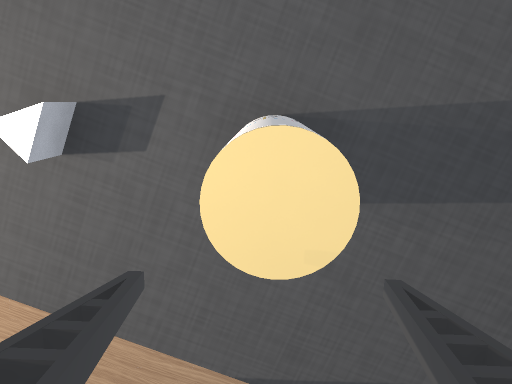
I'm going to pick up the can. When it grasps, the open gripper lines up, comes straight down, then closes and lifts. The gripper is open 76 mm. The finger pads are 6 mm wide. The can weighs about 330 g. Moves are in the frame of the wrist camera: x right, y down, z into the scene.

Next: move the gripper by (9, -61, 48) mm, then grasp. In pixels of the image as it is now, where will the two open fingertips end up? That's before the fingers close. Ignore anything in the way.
(196, 119) and (366, 123)

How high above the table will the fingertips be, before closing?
101 mm

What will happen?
It slips out as the fingers close.

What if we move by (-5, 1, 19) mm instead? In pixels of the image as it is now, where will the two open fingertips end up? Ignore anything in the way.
(145, 270) and (350, 277)

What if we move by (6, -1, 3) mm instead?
(165, 273) and (399, 280)

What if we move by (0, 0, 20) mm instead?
(160, 267) and (365, 273)

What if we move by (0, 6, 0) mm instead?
(144, 297) and (383, 305)

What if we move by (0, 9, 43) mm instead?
(174, 275) and (348, 281)

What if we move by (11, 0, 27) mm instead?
(192, 263) and (387, 269)

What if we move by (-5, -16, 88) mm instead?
(182, 213) and (318, 216)
